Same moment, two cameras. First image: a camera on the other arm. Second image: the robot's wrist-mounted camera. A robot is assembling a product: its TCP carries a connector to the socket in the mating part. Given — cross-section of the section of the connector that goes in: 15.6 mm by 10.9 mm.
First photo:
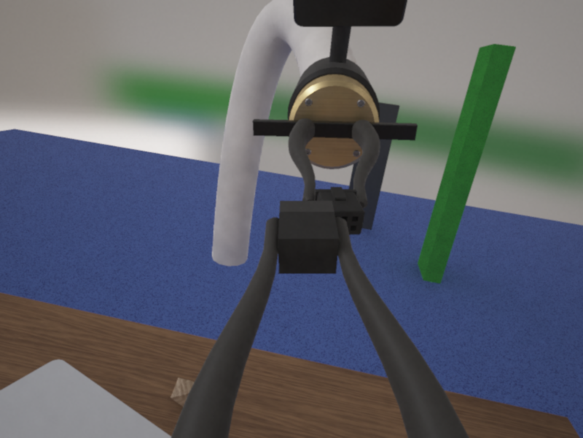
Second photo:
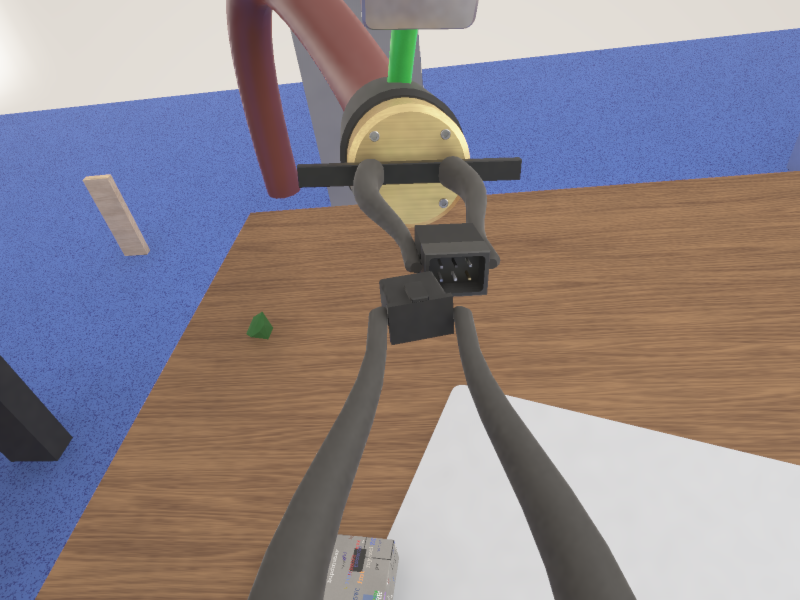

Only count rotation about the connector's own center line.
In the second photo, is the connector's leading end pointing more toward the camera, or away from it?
Away
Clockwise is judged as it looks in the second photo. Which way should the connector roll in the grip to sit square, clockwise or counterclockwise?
Clockwise
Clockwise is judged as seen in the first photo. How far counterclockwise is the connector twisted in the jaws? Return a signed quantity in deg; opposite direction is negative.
-4
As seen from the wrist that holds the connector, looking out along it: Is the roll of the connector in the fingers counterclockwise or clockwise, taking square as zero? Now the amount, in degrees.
Counterclockwise, 4°
